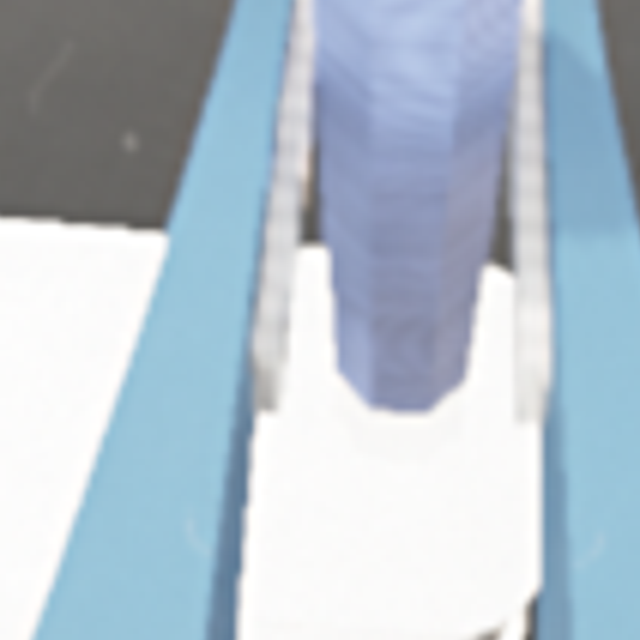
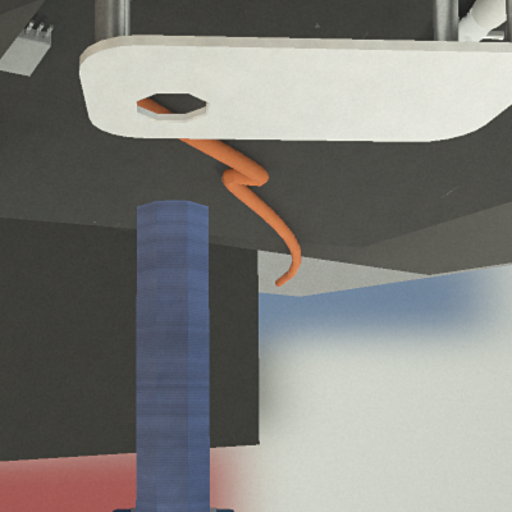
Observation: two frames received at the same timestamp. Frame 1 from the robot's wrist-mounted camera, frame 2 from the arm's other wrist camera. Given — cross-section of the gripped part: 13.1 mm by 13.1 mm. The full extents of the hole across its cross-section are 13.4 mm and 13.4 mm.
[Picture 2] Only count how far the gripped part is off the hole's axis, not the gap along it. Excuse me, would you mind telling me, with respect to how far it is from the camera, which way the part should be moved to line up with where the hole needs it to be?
Farther from the camera
